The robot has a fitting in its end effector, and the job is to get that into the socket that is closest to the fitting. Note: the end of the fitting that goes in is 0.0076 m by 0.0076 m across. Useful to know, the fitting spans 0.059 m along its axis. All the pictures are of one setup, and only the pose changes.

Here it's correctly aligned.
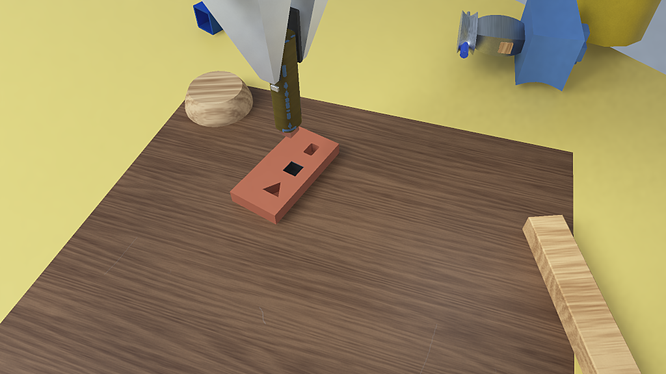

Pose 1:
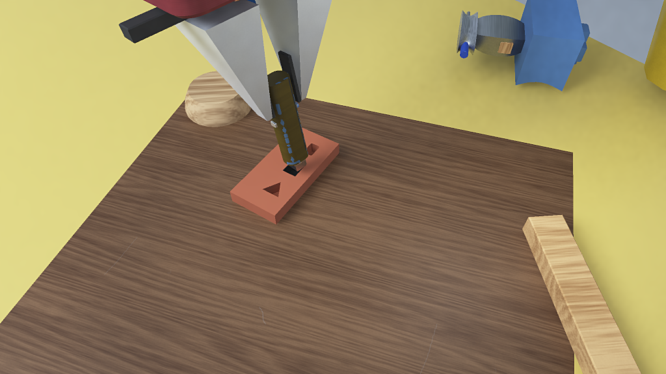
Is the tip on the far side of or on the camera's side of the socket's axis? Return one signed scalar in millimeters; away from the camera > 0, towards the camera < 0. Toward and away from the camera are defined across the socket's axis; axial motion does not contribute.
-2.2
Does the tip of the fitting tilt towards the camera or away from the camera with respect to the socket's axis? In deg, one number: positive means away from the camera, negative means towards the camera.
-6
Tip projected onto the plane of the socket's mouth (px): (298,170)
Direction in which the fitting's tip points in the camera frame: [0.15, 0.71, 0.69]

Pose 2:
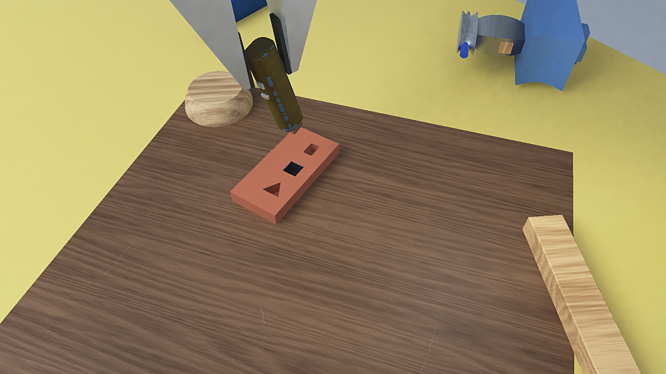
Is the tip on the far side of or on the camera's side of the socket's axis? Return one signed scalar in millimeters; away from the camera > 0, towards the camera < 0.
2.5
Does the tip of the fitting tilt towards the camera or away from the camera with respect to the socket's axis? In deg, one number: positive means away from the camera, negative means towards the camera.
9
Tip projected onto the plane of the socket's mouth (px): (297,165)
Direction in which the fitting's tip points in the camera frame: [0.19, 0.49, 0.85]

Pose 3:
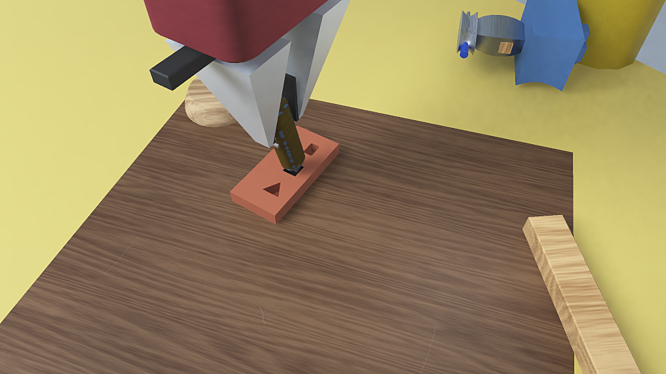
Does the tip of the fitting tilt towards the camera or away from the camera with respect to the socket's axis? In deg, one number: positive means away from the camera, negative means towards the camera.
14
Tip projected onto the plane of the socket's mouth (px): (295,168)
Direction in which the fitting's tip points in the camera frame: [0.10, 0.43, 0.90]

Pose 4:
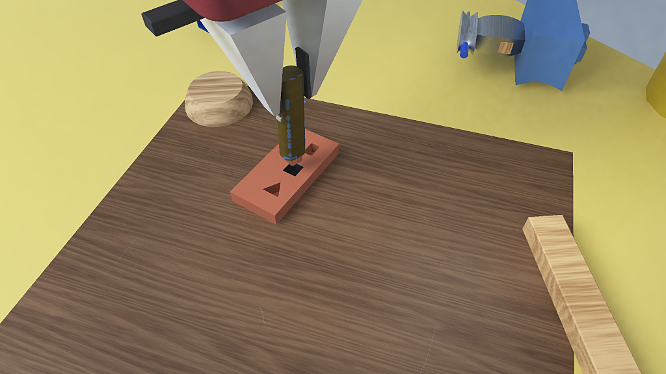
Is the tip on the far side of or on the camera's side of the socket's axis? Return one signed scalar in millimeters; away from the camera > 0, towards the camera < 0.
-0.1
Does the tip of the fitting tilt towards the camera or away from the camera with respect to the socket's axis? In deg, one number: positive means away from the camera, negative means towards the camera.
-3
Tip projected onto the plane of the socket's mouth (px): (293,168)
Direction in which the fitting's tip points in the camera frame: [-0.02, 0.69, 0.72]

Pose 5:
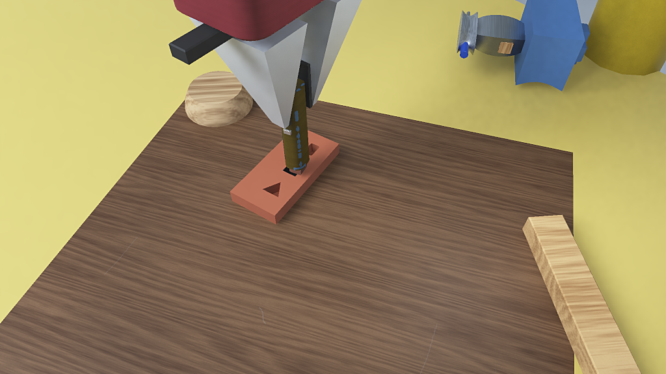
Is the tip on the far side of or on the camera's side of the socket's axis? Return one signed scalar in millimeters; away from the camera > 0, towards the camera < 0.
-2.8
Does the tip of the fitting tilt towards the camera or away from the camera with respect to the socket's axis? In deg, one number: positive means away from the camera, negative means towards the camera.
-2
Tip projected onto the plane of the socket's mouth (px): (298,171)
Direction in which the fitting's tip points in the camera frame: [0.01, 0.68, 0.73]
